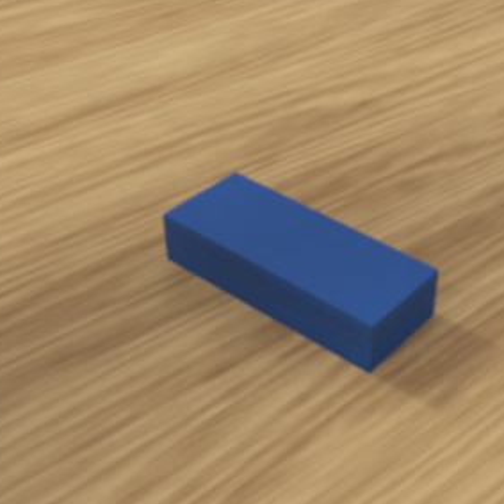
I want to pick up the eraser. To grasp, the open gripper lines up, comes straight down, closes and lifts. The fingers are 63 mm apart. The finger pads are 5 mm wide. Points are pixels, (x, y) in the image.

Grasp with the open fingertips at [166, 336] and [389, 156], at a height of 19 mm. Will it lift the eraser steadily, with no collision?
No
